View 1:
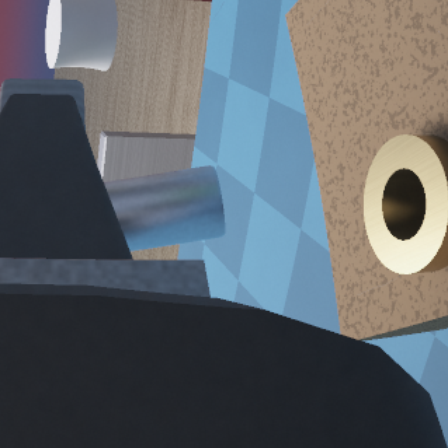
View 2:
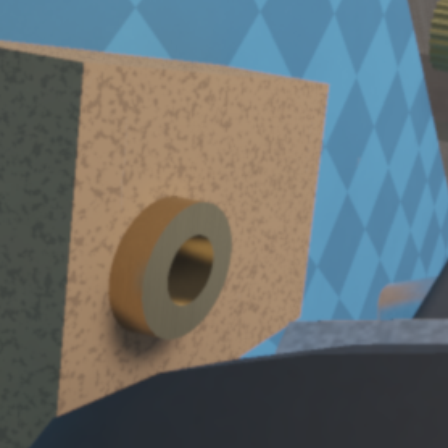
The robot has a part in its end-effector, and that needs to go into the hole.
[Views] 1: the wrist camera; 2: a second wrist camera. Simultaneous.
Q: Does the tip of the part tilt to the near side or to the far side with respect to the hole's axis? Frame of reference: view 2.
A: far side
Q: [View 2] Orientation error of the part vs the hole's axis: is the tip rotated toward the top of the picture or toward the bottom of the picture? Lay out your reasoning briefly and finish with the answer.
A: Tip at [391, 315]
10 mm back along its center line: [445, 307]
If it were straight, that would be at [446, 326]
The difference has a component of 18.6 px toward the top of the picture
At about 5.94 px/mm, that's 18.6 / 5.94 = 3.1 mm
Its back end leans asin(3.1 / 10) = 18° that way, so its tip points toward the bottom of the picture
Answer: down
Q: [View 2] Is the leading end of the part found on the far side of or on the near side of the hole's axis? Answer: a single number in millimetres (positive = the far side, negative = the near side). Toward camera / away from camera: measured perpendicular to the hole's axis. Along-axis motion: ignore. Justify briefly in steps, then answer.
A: View 2: tip at [391, 315], hole at [191, 269]
View 1: tip at [219, 200], hole at [403, 204]
Let g be the gap along the axis, d the offset away from view 2's camera, and s the offset downward in view 2
s ≈ 1.0 mm
In view 2 it looks 32.3 mm out along the axis: 0.86 g + 0.51 d = 32.3
In view 1 it looks -1.1 mm across the axis (down is positive): -1.0 d + 0.07 s = -1.1
Solving: g = 36.9 mm, d = 1.2 mm
Answer: 1.2
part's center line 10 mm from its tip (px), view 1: [154, 211]
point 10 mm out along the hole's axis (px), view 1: [358, 205]
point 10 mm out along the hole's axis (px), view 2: [244, 280]
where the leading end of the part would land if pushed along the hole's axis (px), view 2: [193, 276]
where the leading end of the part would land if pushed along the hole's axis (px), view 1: [406, 198]
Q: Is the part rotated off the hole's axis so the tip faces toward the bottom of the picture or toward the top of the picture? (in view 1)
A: up
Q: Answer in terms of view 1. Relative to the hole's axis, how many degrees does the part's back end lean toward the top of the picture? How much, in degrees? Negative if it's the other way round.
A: -9
